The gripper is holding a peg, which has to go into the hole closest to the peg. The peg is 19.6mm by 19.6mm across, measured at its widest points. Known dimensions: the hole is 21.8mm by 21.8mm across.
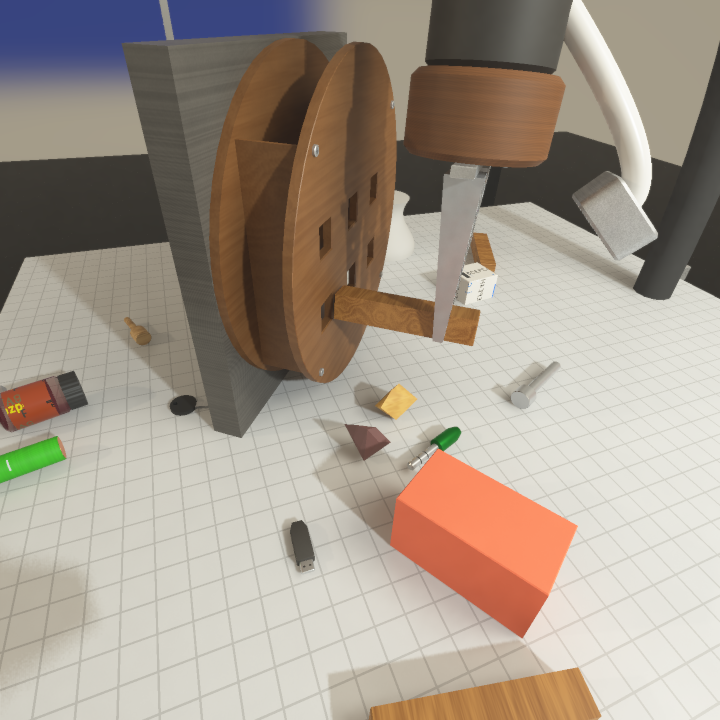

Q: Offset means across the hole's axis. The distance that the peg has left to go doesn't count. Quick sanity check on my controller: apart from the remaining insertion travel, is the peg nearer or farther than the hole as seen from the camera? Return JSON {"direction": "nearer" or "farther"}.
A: {"direction": "farther"}
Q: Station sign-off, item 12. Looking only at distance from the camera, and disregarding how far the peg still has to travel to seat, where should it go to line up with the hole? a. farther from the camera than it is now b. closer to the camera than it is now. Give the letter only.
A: b
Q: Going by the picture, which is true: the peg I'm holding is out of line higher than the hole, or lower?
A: higher
